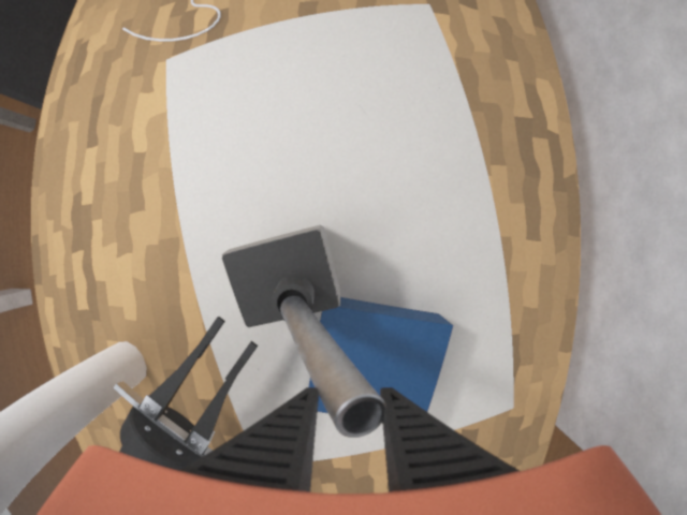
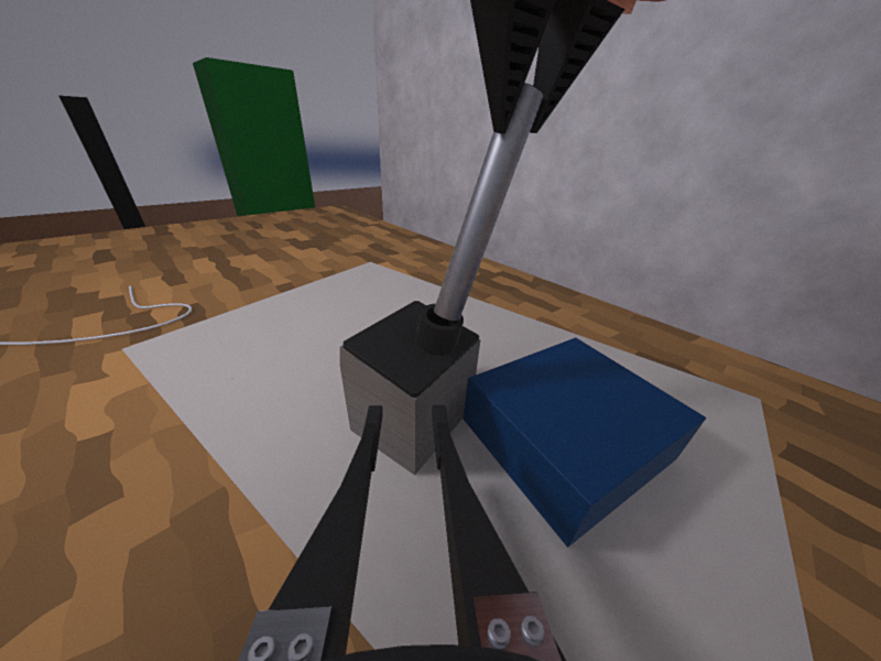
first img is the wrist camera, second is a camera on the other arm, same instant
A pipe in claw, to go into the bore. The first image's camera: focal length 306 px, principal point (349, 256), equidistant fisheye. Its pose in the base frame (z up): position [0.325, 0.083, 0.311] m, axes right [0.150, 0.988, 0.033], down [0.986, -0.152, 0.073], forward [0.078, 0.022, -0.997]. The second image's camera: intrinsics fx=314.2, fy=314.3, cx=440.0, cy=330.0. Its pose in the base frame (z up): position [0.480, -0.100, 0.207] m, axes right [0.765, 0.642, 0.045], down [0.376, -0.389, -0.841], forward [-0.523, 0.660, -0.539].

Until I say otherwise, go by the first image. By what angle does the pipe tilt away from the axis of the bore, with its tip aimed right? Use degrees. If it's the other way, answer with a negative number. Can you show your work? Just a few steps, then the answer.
Tip at (293, 308)
50 mm back along its center line: (309, 334)
If it were straight, that would be at (285, 344)
The difference has a component of 20.9 px right
At about 1.83 px/mm, that's 20.9 / 1.83 = 11.4 mm
Its back end leans asin(11.4 / 50) = 13° that way, so its tip points left
Final answer: -13
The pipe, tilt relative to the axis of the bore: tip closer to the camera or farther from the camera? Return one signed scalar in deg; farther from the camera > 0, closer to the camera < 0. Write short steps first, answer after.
Tip at (293, 308)
50 mm back along its center line: (309, 334)
If it were straight, that would be at (285, 344)
The difference has a component of 13.2 px closer to the camera
At about 1.58 px/mm, that's 13.2 / 1.58 = 8.4 mm
Its back end leans asin(8.4 / 50) = 10° that way, so its tip points farther from the camera
Final answer: 10
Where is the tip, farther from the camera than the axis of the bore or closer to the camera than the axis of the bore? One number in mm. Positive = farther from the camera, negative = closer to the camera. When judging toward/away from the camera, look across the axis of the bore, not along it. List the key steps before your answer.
The first image: tip at (293, 308), bore at (291, 303)
The second image: tip at (446, 314), bore at (442, 316)
Let g be the gap along the axis, d the offset away from the first image's camera, and s the offset to the right in the first image
s ≈ 2.1 mm
In the first image it looks 2.9 mm out along the axis: 0.39 g + 0.92 d - 0.01 s = 2.9
In the second image it looks 1.9 mm out along the axis: 0.82 g - 0.48 d + 0.3 s = 1.9
Solving: g = 2.7 mm, d = 2.0 mm
Final answer: 2.0
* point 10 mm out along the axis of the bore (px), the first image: (290, 309)
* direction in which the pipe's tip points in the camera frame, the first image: [-0.34, -0.13, 0.93]
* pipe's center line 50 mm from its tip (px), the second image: (473, 239)
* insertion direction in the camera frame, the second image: [-0.18, 0.77, 0.61]
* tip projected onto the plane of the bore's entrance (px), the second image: (446, 317)
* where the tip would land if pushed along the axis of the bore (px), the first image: (294, 307)
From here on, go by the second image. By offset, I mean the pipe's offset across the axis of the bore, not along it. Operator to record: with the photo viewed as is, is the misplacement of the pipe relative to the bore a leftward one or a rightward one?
Rightward
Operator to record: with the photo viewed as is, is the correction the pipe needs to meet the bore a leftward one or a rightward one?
Leftward
